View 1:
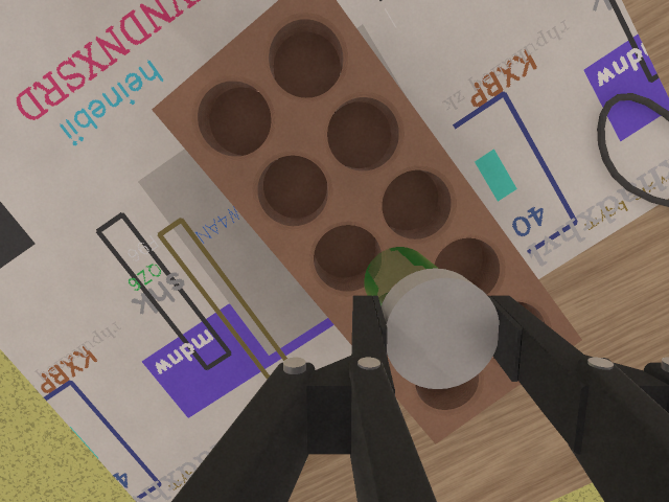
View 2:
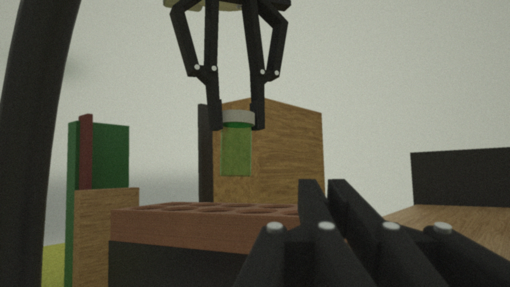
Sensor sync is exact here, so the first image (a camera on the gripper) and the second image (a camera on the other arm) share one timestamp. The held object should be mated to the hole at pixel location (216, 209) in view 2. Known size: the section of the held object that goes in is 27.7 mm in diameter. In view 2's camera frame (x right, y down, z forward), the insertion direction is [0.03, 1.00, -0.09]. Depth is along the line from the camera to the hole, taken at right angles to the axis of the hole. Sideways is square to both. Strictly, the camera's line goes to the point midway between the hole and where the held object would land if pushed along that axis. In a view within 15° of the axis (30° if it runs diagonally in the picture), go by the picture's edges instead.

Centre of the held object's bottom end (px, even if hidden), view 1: (398, 280)
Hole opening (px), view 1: (348, 259)
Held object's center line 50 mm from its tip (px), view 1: (434, 325)
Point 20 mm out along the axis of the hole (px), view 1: (351, 271)
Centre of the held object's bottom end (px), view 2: (235, 176)
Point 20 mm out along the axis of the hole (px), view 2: (215, 186)
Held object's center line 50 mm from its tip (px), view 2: (236, 121)
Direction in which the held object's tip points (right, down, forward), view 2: [-0.02, 0.99, -0.12]
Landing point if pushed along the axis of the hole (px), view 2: (236, 208)
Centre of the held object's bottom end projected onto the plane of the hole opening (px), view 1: (387, 262)

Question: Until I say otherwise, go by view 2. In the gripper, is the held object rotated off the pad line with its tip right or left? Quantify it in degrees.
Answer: Left, 5 deg

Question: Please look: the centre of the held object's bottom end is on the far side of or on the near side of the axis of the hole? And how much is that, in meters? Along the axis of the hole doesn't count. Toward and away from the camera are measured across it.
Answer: Far side, 0.0045 m

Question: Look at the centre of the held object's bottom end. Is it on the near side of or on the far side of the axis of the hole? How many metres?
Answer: Far side, 0.0045 m

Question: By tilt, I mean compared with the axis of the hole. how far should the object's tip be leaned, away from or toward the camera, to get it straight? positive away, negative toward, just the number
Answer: +2°

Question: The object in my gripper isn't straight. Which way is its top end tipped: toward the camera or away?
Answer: Away from the camera.

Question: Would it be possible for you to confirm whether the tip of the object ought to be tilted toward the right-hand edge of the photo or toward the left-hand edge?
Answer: It ought to be tilted toward the right-hand edge.

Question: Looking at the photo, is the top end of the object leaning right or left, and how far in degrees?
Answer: Right, 3°

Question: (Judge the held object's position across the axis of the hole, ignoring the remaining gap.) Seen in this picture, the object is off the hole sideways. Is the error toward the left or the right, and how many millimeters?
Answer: Toward the right, 17.7 mm

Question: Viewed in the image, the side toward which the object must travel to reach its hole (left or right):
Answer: Left

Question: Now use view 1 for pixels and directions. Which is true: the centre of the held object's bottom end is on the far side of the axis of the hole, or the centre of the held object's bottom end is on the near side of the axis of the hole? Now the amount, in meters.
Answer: Far side, 0.0088 m

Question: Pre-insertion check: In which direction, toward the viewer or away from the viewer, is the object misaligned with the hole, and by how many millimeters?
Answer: Away from the viewer, 8.8 mm

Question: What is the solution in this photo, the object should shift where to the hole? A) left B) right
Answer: A
